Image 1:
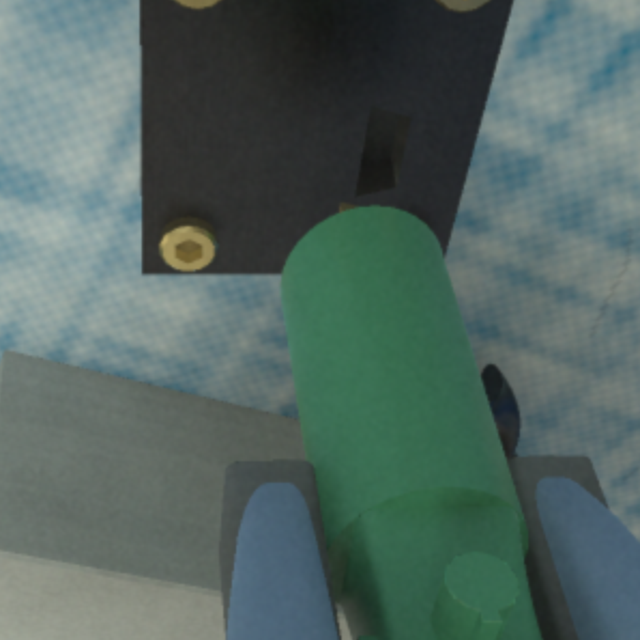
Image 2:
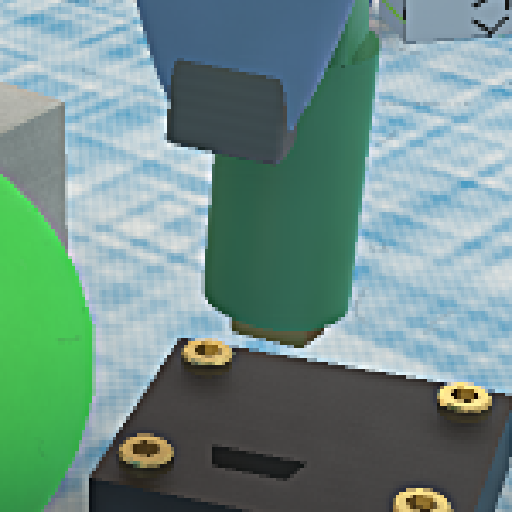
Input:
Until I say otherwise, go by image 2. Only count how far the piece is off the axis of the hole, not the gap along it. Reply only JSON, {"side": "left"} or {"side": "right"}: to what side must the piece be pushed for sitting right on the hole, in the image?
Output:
{"side": "left"}
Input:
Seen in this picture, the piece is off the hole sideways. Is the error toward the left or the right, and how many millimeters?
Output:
Toward the right, 1.8 mm
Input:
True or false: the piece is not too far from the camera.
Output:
False
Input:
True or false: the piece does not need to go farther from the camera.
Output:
True
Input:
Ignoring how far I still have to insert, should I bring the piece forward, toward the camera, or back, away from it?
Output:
I should bring it forward.
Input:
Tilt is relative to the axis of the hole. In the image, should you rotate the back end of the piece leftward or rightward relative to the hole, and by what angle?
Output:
Leftward, 4°
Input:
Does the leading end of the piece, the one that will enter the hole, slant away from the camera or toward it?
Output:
away
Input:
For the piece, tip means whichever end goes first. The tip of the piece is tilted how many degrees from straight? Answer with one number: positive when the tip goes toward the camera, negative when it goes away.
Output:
-2°
